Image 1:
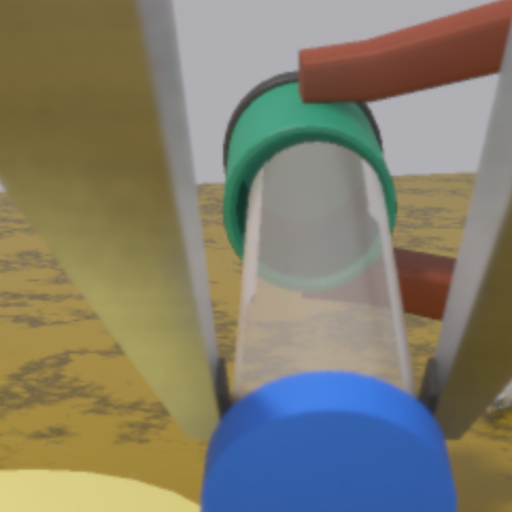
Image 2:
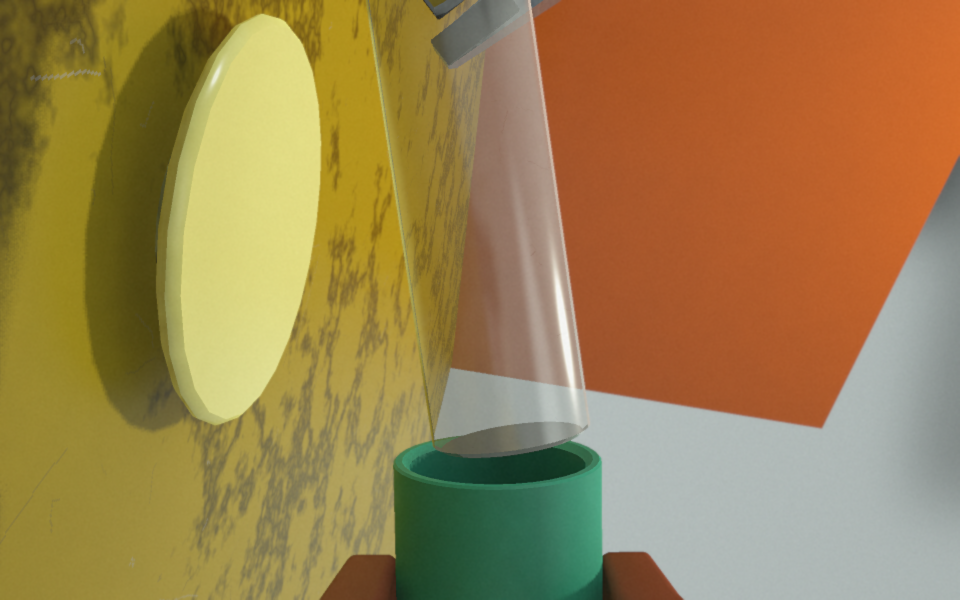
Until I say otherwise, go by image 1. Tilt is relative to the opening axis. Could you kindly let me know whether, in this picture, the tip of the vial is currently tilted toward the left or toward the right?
The tip is tilted toward the right.

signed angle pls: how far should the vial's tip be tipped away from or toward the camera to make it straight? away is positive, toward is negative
+7°

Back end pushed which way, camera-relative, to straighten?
Toward the camera.

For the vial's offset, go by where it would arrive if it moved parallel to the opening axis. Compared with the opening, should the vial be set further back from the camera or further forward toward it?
Further back

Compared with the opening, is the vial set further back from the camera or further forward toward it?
Further forward

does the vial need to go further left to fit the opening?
yes

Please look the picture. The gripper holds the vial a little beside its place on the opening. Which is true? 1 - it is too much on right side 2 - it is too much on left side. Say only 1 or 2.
1

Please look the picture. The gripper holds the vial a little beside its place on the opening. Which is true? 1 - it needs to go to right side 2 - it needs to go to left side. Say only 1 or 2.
2
